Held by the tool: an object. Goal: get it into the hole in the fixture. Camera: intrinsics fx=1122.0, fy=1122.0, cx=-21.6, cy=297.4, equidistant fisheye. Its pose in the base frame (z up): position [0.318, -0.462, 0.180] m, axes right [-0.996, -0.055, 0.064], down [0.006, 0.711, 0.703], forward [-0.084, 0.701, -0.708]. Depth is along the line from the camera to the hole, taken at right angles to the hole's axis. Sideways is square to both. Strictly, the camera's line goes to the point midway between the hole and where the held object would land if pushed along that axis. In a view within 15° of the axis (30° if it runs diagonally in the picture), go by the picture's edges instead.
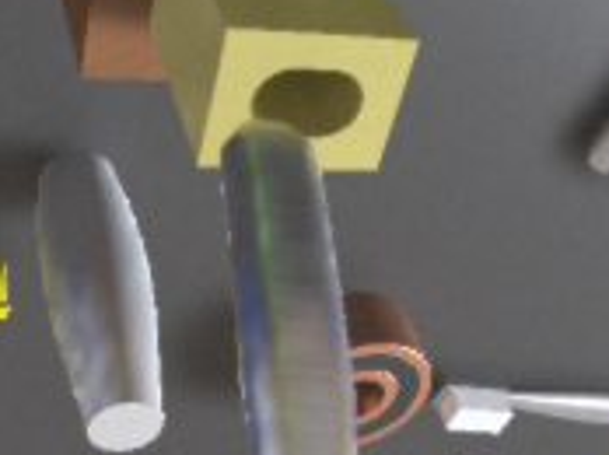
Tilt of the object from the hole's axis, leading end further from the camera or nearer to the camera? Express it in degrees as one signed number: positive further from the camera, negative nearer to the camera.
-8
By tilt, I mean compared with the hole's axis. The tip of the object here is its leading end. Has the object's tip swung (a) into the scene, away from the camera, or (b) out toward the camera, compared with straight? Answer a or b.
b
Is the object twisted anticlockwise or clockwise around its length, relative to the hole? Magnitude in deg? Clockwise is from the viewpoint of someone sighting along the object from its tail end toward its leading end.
0°
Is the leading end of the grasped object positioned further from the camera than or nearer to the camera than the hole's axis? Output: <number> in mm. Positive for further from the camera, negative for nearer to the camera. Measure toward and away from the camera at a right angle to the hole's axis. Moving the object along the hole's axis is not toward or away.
-5
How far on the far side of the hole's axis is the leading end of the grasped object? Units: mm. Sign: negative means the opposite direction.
-5
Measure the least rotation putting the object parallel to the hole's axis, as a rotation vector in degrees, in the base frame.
[13, -5, 0]
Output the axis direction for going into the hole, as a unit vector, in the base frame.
[0.00, 0.00, -1.00]
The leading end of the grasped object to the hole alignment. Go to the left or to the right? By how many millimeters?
right, 7 mm
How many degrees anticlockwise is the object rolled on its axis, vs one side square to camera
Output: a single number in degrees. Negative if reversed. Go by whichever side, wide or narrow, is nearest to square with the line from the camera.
-20
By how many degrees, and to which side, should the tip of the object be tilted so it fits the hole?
12° to the left
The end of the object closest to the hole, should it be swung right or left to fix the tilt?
It should be swung left.
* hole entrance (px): [307, 103]
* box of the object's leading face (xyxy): [236, 119, 294, 145]
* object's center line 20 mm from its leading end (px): [281, 252]
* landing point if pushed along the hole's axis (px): [252, 101]
